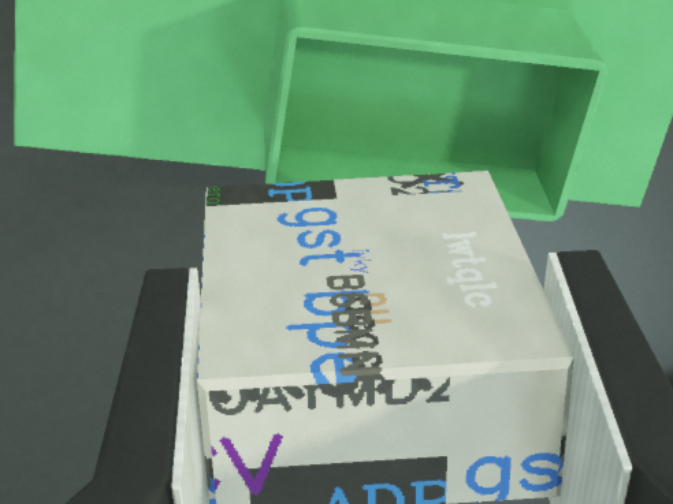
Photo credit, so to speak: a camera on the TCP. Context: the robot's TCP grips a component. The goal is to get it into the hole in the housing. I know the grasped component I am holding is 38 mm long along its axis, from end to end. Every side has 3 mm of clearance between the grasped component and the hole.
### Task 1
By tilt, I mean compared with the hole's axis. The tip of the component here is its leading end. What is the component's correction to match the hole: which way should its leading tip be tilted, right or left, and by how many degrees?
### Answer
Right, 1.6 degrees
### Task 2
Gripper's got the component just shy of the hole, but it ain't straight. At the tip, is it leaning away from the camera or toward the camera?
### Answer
Away
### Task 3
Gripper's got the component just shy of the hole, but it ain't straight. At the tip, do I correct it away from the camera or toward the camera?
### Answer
Toward
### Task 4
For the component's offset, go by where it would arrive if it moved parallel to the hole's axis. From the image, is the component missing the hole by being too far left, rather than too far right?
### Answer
Yes
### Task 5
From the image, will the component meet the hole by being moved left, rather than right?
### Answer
No
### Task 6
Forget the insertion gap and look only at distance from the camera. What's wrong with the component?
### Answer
Too far from the camera.
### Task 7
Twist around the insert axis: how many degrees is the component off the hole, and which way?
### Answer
9.9°, counterclockwise
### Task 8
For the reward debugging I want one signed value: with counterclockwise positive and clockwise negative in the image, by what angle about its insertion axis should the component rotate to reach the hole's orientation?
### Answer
-9.9°
